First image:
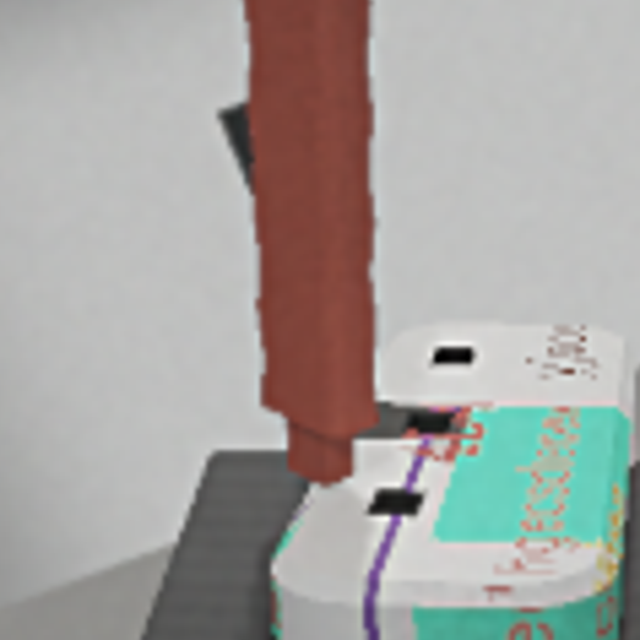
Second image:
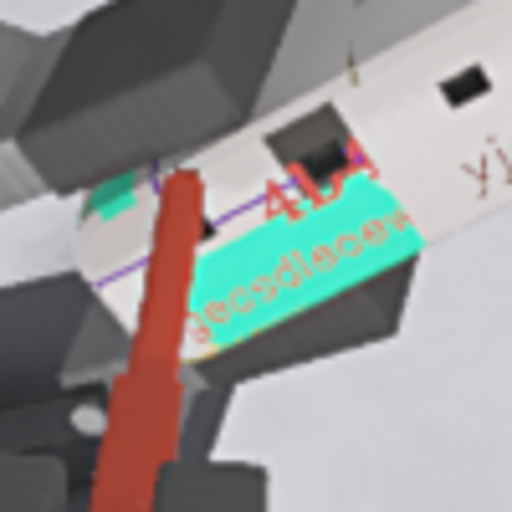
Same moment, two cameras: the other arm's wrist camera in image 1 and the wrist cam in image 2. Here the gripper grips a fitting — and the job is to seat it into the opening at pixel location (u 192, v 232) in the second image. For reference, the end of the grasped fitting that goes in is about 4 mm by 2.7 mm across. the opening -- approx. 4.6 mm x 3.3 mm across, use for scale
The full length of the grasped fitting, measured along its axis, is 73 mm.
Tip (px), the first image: [321, 473]
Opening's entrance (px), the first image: [397, 502]
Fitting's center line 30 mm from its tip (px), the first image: [308, 48]
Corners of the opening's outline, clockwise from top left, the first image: [378, 489], [425, 490], [416, 515], [368, 514]
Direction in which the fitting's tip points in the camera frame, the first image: [-0.04, 0.90, 0.43]
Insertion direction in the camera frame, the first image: [-0.01, 0.93, 0.37]
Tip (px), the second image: [185, 183]
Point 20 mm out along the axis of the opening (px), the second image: [181, 341]
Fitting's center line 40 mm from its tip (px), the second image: [141, 441]
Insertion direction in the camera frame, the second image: [0.03, -0.67, 0.75]
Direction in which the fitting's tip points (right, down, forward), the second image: [0.07, -0.71, 0.70]
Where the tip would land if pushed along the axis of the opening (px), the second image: [186, 179]
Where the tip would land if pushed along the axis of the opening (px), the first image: [321, 484]
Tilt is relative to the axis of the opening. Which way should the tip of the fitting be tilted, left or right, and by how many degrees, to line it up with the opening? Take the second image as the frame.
Left, 2 degrees
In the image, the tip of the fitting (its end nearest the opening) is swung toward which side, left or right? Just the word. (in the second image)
right
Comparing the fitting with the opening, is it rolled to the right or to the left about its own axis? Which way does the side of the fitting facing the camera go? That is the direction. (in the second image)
Left
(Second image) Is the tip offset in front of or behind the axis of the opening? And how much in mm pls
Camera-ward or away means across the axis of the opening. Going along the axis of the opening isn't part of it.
In front, 6.5 mm
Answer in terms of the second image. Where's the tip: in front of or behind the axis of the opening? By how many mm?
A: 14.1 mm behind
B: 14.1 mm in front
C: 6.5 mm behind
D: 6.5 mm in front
D
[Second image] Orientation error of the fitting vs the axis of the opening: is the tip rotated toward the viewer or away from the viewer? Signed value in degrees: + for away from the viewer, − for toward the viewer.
-4
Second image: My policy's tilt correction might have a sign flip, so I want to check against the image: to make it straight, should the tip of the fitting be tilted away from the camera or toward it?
The tip should be tilted away from the camera.
